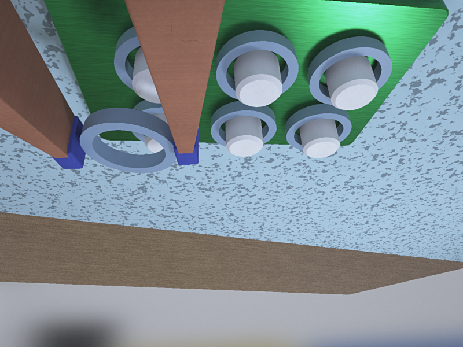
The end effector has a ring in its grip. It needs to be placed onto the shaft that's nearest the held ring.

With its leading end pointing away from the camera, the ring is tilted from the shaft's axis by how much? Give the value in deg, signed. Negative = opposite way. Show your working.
Leading end at (132, 136)
10 mm back along its center line: (129, 154)
If it were straight, that would be at (130, 154)
The difference has a component of 0.2 px away from the camera
At about 1.09 px/mm, that's 0.2 / 1.09 = 0.2 mm
Its rear end leans asin(0.2 / 10) = 1° that way, so its leading end points towards the camera
So: -1
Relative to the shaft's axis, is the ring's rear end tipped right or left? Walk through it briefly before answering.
Leading end at (132, 136)
10 mm back along its center line: (129, 154)
If it were straight, that would be at (130, 154)
The difference has a component of 1.3 px left
At about 2.21 px/mm, that's 1.3 / 2.21 = 0.6 mm
Its rear end leans asin(0.6 / 10) = 3° that way, so its leading end points right
So: left
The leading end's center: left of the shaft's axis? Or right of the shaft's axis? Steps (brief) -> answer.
Leading end at (132, 136), shaft at (156, 89)
Gap along the axis ≈ 24.0 mm
Pushed straight on, it lands at (136, 98)
Its miss has a component of 19.1 px left
Scale that way ≈ 2.02 px/mm
Offset = 19.1 / 2.02 = 9.5 mm
So: left
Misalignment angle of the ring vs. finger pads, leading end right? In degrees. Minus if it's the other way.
4
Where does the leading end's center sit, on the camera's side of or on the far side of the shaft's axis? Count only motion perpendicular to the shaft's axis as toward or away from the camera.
far side
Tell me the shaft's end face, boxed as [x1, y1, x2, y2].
[135, 75, 177, 103]
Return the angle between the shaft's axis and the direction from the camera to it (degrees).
48
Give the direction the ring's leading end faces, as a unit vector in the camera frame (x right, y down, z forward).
[0.02, -0.88, 0.47]
